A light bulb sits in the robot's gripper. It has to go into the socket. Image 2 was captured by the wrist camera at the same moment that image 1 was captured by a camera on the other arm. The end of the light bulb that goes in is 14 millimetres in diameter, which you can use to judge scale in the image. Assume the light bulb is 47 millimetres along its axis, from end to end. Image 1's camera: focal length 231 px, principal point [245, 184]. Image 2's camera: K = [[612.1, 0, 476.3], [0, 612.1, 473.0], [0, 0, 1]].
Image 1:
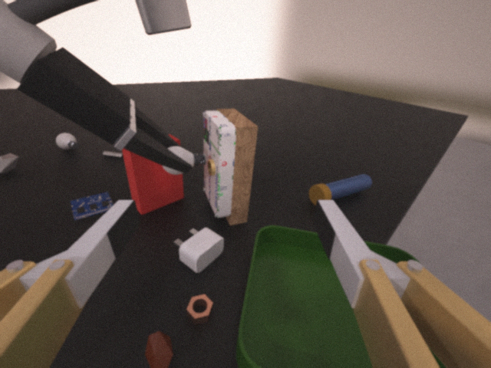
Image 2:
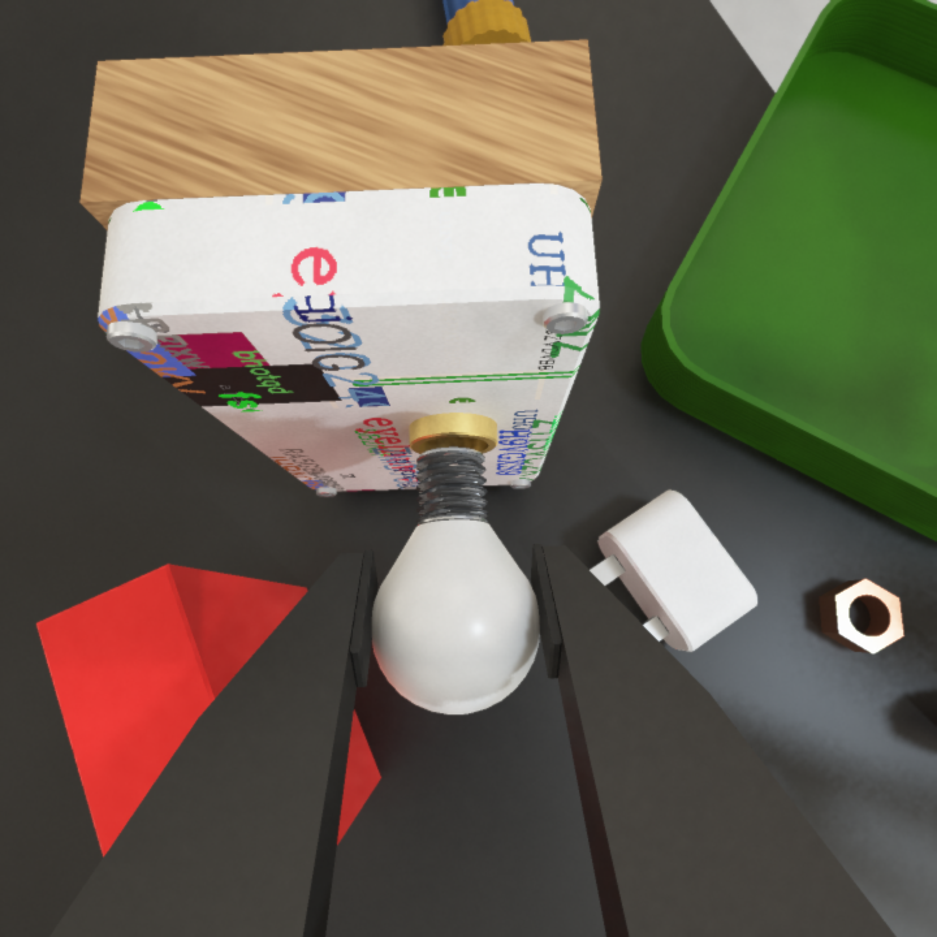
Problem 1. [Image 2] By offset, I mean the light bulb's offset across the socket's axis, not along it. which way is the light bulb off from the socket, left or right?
left
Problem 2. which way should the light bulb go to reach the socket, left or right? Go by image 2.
right
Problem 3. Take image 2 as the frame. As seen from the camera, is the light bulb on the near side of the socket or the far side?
near
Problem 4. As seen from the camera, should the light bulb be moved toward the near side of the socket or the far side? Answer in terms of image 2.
far
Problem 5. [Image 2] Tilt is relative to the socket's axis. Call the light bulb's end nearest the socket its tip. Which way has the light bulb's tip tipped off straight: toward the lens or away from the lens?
Away from the lens, by 2.3°.
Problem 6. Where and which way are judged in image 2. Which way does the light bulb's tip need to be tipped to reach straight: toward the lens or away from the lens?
Toward the lens, by 2.3°.
